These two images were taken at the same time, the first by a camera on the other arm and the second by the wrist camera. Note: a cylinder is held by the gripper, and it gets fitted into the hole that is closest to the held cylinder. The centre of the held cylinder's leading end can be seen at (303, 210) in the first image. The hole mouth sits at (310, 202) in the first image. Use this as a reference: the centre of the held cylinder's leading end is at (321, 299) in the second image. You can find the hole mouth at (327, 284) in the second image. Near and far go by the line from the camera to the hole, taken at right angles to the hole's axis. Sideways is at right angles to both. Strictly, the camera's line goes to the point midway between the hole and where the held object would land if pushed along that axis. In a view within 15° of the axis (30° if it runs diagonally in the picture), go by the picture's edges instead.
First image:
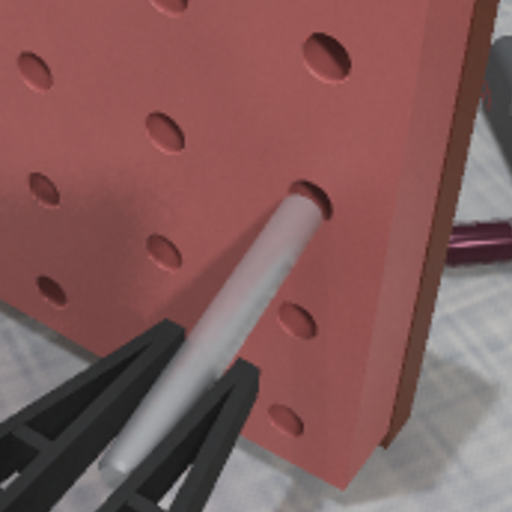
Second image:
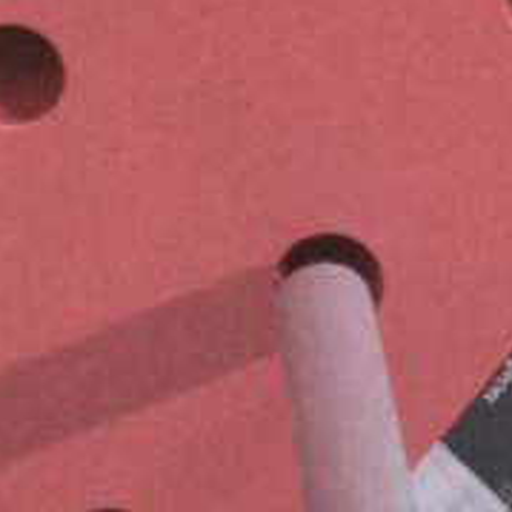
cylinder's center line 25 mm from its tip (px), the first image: (232, 315)
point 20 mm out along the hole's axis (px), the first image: (240, 277)
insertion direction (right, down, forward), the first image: [0.54, -0.55, 0.63]
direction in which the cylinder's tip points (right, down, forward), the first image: [0.43, -0.60, 0.67]
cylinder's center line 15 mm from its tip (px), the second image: (344, 428)
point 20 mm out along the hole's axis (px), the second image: (330, 439)
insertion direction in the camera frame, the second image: [0.01, -0.24, 0.97]
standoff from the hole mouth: 1.5 mm
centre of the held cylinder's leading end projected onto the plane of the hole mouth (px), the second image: (321, 289)
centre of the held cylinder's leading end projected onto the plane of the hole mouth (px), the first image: (308, 204)
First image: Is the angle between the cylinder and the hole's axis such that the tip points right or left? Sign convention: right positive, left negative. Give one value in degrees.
-6
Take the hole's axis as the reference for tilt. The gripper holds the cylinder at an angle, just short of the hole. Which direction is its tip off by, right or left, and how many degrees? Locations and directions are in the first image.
Left, 6 degrees
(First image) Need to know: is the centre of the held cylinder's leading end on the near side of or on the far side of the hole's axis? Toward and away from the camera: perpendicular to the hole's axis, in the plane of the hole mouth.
far side
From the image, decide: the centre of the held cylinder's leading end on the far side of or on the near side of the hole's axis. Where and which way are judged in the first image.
far side
